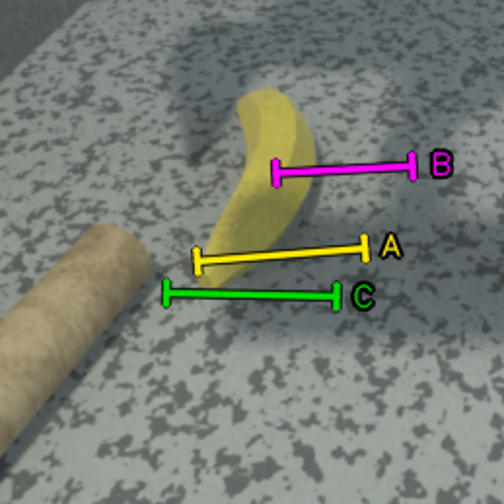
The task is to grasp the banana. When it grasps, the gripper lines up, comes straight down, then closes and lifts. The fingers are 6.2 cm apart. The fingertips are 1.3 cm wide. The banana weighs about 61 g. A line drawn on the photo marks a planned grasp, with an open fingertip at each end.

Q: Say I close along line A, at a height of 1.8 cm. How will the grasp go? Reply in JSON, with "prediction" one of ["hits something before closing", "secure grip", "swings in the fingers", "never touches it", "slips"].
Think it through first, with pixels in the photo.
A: Open fingertips: (197, 261) and (365, 248)
Way in: clear.
Between the pads: nothing. They close 0.4 cm to the side of it.
Answer: {"prediction": "never touches it"}
